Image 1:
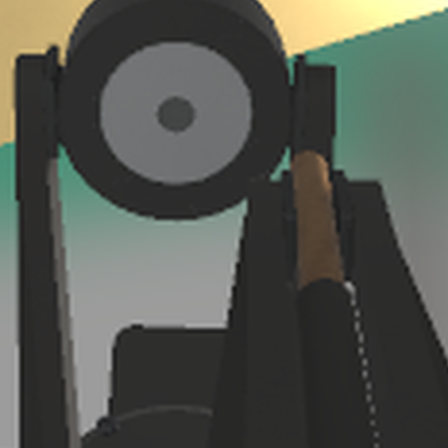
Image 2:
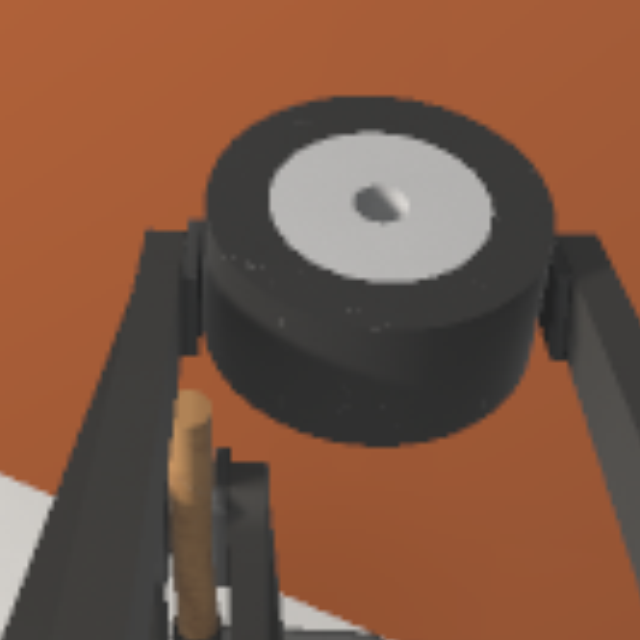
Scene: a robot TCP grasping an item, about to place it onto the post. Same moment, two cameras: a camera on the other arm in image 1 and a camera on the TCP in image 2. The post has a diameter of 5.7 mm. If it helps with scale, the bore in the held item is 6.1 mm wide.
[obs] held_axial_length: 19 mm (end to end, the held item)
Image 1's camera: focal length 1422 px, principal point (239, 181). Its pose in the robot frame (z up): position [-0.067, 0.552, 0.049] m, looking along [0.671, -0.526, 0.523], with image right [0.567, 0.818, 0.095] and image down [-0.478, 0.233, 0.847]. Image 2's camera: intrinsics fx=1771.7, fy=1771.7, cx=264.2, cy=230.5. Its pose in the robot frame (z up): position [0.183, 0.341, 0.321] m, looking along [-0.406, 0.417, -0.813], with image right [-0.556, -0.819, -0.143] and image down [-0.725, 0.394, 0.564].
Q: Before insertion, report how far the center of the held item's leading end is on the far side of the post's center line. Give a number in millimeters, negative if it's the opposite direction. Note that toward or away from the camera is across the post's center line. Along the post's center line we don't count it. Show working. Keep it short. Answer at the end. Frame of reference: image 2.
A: Image 2: leading end at (366, 325), post at (187, 408)
Image 1: leading end at (176, 114), post at (308, 168)
Let g be the gap along the axis, d the offset away from image 2's camera, and s the offset to the right in image 2
s ≈ 20.9 mm
In image 2 it looks 8.6 mm out along the axis: 0.64 g + 0.77 d - 0.06 s = 8.6
In image 1 it looks 11.1 mm out along the axis: 0.37 g + 0.92 d + 0.16 s = 11.1
Solving: g = 10.2 mm, d = 4.3 mm
Answer: +4.3
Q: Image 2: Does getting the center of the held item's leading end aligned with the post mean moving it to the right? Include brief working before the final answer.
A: Leading end at (366, 325), post at (187, 408)
Gap along the axis ≈ 9.9 mm
Pushed straight on, it lands at (362, 380)
Its miss has a component of 175.0 px to the right
Scale that way ≈ 8.38 px/mm
Offset = 175.0 / 8.38 = 20.9 mm
Answer: no
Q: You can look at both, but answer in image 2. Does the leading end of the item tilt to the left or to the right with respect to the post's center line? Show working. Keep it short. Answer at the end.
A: Leading end at (366, 325)
10 mm back along its center line: (373, 263)
If it were straight, that would be at (369, 265)
The difference has a component of 3.9 px to the right
At about 8.9 px/mm, that's 3.9 / 8.9 = 0.4 mm
Its back end leans asin(0.4 / 10) = 2° that way, so its leading end points to the left
Answer: left
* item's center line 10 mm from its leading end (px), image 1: (176, 92)
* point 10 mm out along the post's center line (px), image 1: (305, 146)
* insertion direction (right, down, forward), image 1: [0.00, 0.37, -0.93]
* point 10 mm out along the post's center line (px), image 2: (184, 352)
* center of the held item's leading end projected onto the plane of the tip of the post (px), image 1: (173, 136)
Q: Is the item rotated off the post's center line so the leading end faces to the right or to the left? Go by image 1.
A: right
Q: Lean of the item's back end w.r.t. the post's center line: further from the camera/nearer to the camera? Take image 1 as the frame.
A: nearer
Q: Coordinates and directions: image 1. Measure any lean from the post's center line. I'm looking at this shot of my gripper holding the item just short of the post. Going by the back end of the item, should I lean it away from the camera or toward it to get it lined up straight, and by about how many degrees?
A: Away from the camera, 2°
